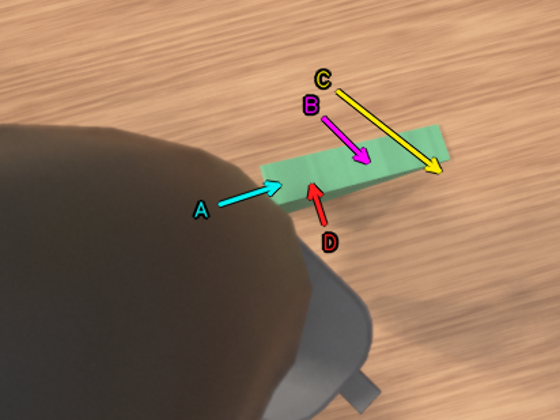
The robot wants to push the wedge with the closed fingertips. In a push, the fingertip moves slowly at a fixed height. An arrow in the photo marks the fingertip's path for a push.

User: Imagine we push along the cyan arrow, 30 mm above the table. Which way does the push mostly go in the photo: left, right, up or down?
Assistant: right

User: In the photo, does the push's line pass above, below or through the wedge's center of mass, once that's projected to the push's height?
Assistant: Through it

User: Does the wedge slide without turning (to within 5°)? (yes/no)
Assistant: yes
